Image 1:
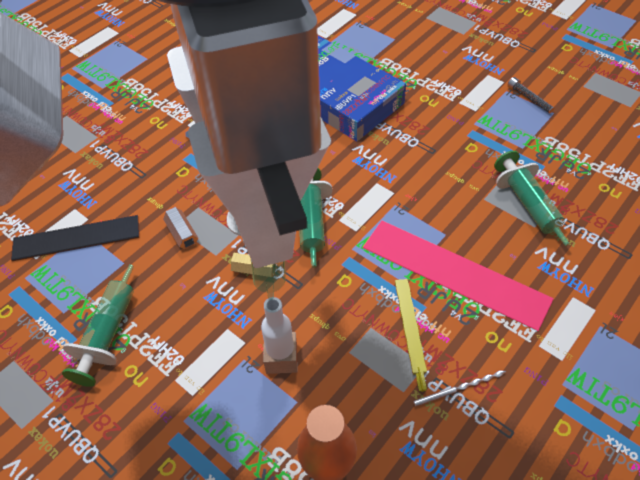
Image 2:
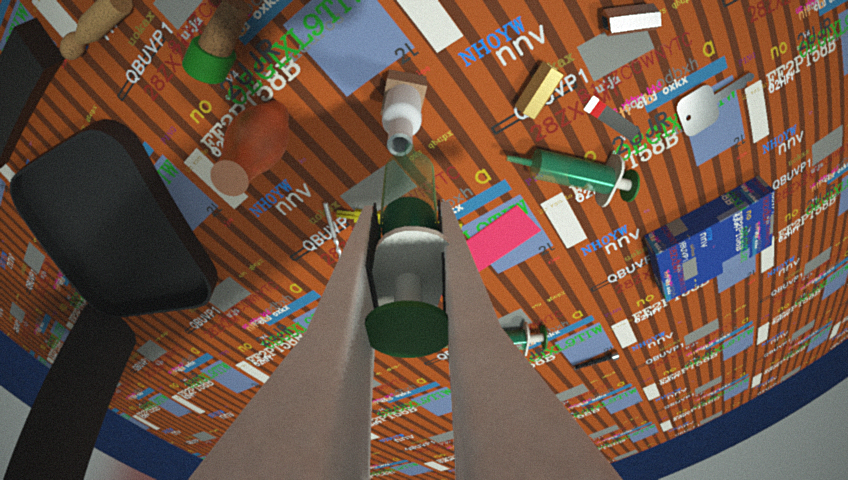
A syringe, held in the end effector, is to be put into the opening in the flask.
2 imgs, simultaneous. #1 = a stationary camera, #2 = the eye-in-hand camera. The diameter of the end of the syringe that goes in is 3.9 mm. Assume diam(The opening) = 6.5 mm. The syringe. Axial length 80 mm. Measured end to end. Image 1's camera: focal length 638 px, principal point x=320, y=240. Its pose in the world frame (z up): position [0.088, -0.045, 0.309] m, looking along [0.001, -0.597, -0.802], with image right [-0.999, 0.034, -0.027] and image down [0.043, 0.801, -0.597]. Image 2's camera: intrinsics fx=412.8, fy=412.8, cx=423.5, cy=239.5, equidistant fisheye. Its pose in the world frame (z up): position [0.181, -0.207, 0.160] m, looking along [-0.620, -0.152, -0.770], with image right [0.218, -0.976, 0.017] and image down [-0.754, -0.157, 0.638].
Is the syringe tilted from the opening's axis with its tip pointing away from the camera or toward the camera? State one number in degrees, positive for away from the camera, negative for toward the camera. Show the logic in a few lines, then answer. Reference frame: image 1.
Tip at x=270, y=297
20 mm back along its center line: x=269, y=275
If it were straight, that would be at x=267, y=275
The difference has a component of 0.2 px away from the camera
At about 1.69 px/mm, that's 0.2 / 1.69 = 0.1 mm
Its tail end leans asin(0.1 / 20) = 0° that way
=> 0
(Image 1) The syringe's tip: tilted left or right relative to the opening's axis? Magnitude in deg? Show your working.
Tip at x=270, y=297
20 mm back along its center line: x=269, y=275
If it were straight, that would be at x=267, y=275
The difference has a component of 1.9 px right
At about 2.04 px/mm, that's 1.9 / 2.04 = 0.9 mm
Its tail end leans asin(0.9 / 20) = 3° that way, so its tip points left
=> Left, 3°
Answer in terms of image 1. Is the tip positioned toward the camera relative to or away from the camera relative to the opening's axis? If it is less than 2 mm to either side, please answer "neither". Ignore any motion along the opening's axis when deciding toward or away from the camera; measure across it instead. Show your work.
Image 1: tip at x=270, y=297, opening at x=272, y=304
Image 2: tip at x=409, y=146, opening at x=399, y=144
Let g be the gap along the axis, d the offset away from image 1's camera, and s the offset to the right in image 1
s ≈ -0.3 mm
In image 1 it looks 4.0 mm out along the axis: 0.52 g + 0.85 d = 4.0
In image 2 it looks 3.6 mm across the axis (right is positive): 1.0 d + 0.03 s = 3.6
Solving: g = 1.8 mm, d = 3.6 mm
=> Away
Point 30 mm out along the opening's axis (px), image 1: x=267, y=272
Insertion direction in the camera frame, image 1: [0.03, 0.60, 0.80]
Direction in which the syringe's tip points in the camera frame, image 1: [-0.02, 0.61, 0.79]
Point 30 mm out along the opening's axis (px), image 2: x=396, y=189
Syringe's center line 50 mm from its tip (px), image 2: x=408, y=241
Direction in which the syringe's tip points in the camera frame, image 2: [-0.02, -0.67, 0.74]
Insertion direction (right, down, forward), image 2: [-0.02, -0.64, 0.77]
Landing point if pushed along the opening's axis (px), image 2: x=409, y=144
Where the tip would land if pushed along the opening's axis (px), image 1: x=271, y=299
